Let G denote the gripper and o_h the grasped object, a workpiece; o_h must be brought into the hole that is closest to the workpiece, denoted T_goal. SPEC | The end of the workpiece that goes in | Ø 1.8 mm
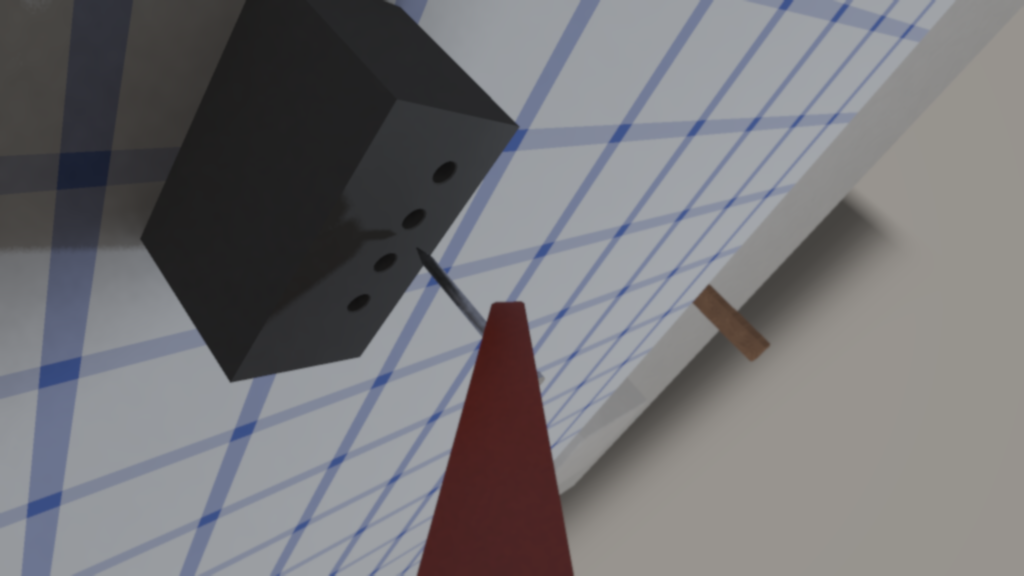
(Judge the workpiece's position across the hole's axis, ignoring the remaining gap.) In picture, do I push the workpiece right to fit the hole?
Yes
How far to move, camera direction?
1.6 mm toward the camera.
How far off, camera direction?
1.6 mm too far from the camera.
